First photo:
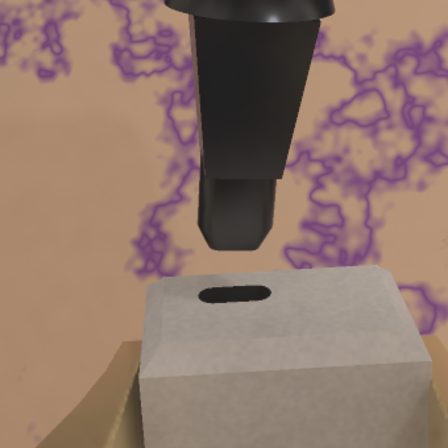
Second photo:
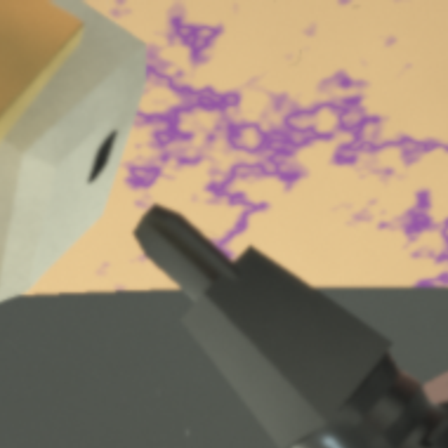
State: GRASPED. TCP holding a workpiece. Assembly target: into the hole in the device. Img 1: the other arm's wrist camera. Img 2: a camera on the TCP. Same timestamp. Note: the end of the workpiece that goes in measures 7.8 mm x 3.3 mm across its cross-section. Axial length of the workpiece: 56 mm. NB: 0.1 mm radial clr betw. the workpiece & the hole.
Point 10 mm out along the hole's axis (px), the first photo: (230, 209)
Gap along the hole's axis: 7.2 mm
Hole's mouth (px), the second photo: (102, 157)
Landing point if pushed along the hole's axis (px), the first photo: (236, 307)
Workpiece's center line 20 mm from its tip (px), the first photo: (246, 58)

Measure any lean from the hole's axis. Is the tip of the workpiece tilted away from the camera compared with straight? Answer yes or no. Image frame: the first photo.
yes

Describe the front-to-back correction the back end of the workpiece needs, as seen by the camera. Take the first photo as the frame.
Leaning away from the camera
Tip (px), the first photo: (233, 245)
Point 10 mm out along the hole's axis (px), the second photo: (183, 217)

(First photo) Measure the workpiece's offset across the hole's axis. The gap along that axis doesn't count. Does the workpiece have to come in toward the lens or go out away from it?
out
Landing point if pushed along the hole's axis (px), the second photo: (84, 174)
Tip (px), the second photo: (143, 218)

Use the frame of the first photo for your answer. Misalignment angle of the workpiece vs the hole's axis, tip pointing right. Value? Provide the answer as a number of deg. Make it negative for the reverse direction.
-6

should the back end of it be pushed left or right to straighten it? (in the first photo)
left
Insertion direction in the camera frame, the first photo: [0.04, 0.95, 0.31]
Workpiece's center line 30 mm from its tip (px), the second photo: (372, 433)
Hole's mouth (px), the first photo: (234, 294)

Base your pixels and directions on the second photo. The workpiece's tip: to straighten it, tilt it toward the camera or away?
Away, by 3°.

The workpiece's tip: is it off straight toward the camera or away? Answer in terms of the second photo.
Toward, by 3°.
